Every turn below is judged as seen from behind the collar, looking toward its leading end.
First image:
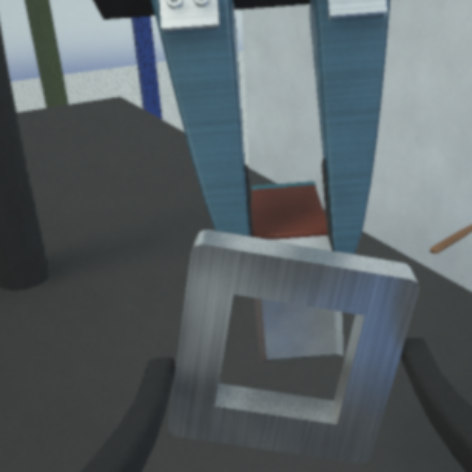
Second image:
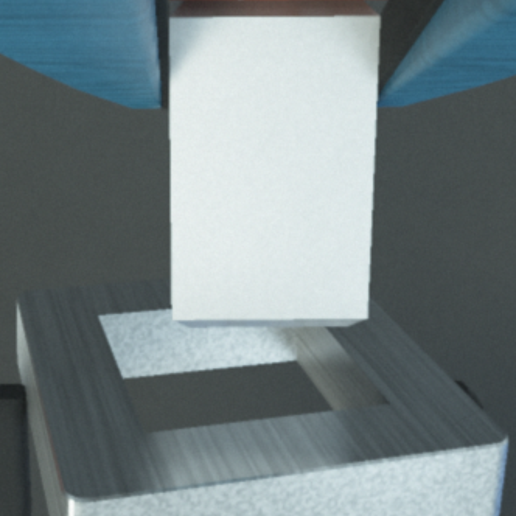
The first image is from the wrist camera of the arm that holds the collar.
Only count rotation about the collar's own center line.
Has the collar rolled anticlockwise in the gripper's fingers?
No

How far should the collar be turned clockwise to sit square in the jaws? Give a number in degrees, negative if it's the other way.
-14
